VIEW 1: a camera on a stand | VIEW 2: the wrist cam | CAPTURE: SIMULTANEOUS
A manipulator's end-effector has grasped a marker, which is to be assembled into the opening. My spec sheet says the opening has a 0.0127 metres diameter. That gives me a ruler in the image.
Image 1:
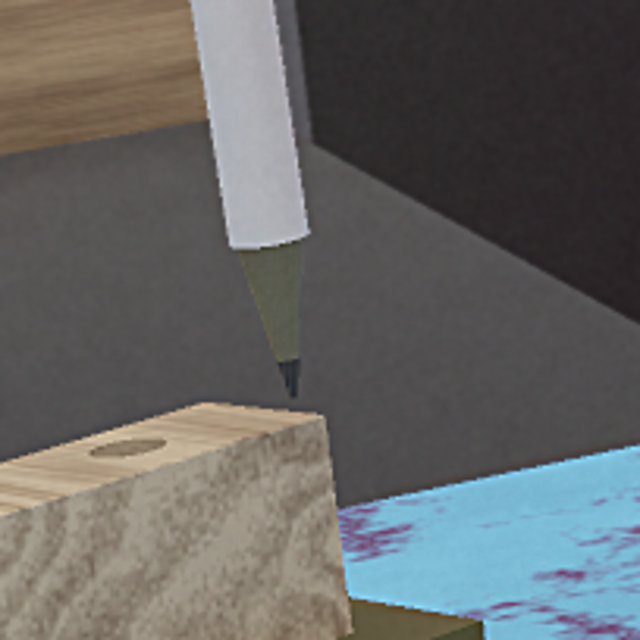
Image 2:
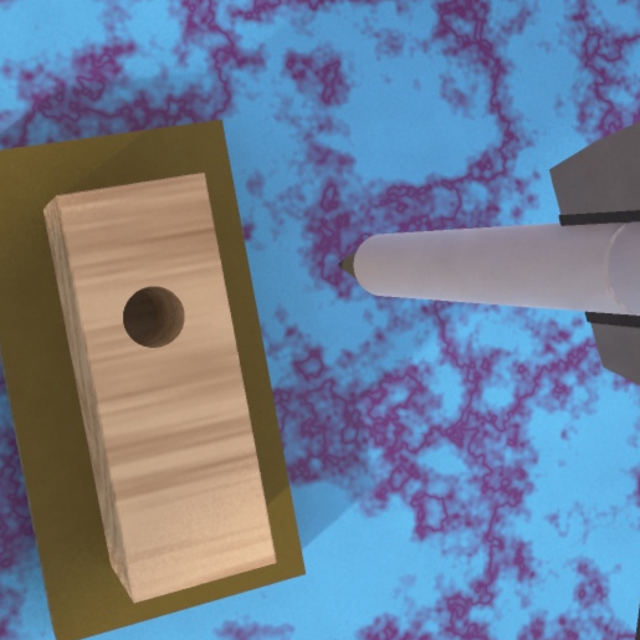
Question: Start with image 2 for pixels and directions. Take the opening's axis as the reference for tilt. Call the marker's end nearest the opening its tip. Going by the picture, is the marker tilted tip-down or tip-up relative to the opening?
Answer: tip-up

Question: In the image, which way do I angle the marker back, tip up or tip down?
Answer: Tip down

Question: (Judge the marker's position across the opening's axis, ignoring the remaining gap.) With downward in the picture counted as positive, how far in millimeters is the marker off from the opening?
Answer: -11 mm

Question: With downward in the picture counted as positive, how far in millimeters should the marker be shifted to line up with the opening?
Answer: +11 mm

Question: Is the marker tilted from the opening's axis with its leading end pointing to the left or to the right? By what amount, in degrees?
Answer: left, 1°

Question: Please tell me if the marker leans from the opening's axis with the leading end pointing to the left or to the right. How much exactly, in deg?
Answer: left, 1°

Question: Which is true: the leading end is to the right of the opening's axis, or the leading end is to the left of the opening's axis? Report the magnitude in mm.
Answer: right, 37 mm
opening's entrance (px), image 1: [128, 447]
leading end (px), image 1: [294, 397]
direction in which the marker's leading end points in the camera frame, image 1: [0.19, 0.95, 0.26]
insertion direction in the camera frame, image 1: [0.16, 0.96, 0.24]
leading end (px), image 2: [340, 264]
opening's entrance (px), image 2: [154, 317]
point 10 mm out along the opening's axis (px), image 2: [162, 317]
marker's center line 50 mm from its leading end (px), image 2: [436, 265]
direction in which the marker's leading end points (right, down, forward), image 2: [-0.37, 0.00, 0.93]
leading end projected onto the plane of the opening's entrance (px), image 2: [326, 266]
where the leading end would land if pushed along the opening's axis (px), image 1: [302, 462]

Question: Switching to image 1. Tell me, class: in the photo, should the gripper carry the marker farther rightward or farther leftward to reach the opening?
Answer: It should carry it farther leftward.

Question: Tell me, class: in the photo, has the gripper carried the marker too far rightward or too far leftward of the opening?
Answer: It has carried it too far rightward.
